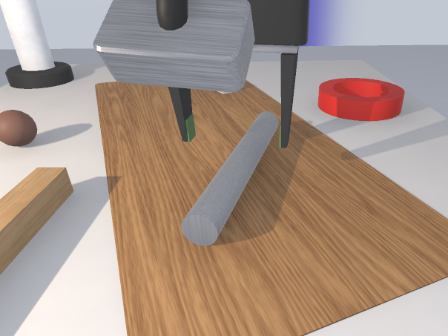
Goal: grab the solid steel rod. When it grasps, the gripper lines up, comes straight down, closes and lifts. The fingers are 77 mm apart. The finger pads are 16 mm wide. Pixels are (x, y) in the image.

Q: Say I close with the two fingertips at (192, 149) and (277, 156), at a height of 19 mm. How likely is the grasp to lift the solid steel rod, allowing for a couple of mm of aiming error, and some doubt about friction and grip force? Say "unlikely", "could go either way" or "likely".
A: could go either way
